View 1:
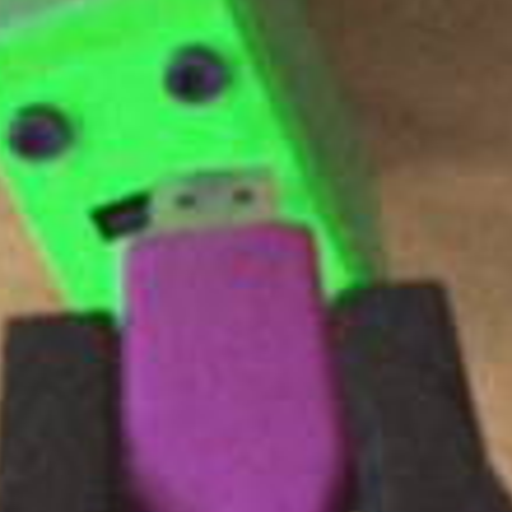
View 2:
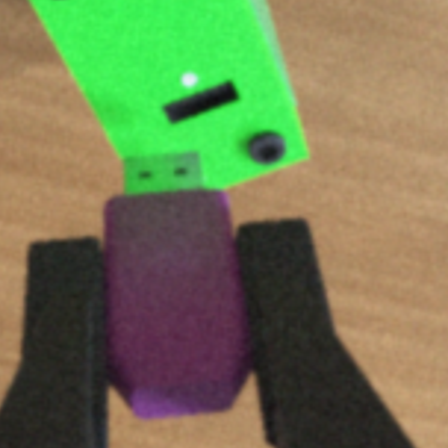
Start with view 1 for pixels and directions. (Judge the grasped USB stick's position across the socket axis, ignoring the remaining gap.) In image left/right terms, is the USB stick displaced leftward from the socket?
No
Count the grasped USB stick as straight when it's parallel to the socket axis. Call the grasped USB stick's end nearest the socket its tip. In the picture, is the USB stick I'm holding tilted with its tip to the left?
Yes
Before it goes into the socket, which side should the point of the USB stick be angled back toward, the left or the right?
It should be angled back toward the right.
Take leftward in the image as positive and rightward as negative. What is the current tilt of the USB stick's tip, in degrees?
2°
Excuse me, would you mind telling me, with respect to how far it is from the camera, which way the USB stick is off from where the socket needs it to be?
Too near the camera
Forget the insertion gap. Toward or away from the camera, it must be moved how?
Away from the camera
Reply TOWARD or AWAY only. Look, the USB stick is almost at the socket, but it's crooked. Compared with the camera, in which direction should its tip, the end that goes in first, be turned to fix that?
AWAY
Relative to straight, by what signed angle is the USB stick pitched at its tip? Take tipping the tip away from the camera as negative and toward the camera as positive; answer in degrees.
+5°
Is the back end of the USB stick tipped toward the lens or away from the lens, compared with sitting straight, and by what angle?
Away from the lens, 5°
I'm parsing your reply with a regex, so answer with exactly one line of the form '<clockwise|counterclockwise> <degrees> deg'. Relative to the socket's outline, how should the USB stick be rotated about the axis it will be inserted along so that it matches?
counterclockwise 18 deg
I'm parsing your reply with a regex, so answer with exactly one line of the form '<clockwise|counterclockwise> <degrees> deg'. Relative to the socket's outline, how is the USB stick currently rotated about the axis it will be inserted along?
clockwise 18 deg
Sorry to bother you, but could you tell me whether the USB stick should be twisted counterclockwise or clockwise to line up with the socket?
Counterclockwise
